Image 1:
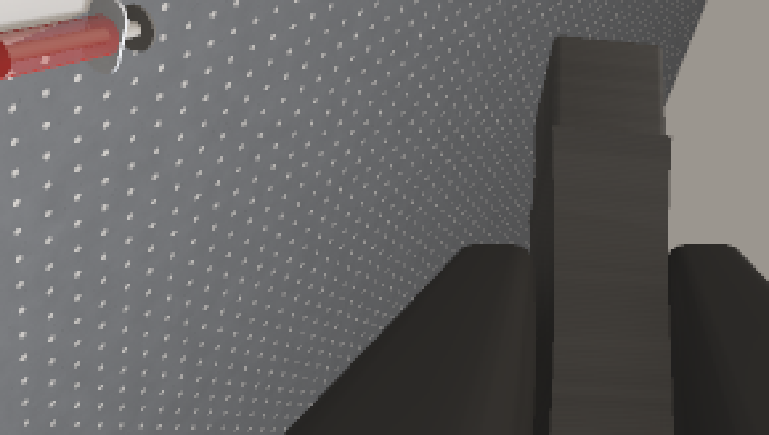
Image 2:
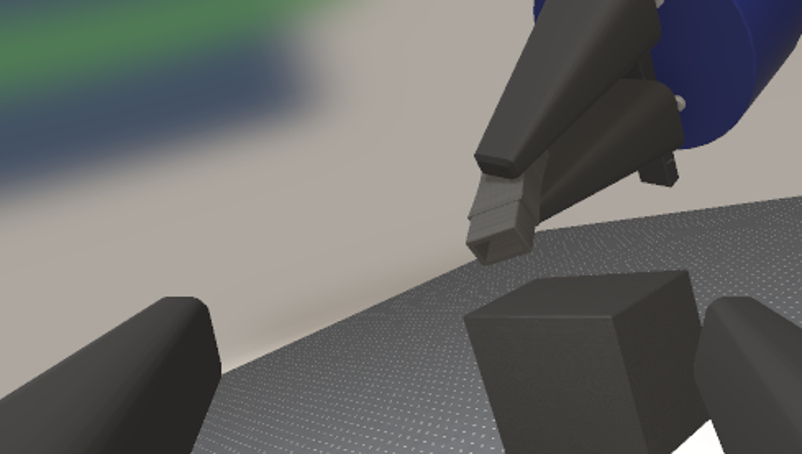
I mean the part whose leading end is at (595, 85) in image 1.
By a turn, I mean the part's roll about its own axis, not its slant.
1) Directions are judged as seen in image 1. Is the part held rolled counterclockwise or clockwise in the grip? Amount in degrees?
10° clockwise
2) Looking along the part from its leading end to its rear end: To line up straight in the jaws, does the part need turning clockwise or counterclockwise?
Clockwise
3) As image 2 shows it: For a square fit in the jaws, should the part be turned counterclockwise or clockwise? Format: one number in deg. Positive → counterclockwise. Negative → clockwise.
-10
